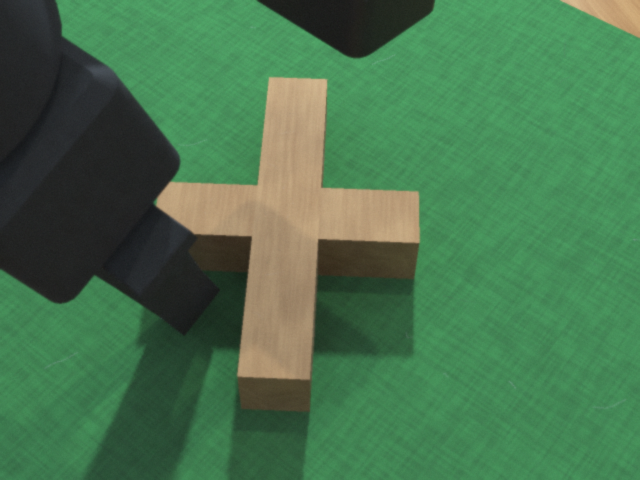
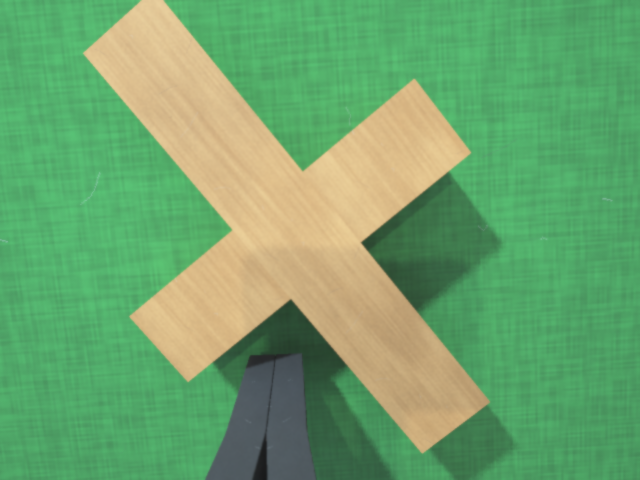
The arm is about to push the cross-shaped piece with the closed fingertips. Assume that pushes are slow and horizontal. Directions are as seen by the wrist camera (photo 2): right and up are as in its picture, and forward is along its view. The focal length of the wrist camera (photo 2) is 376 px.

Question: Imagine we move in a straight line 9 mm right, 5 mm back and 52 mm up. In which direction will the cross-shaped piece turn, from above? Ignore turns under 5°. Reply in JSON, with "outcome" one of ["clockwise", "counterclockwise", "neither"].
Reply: {"outcome": "neither"}
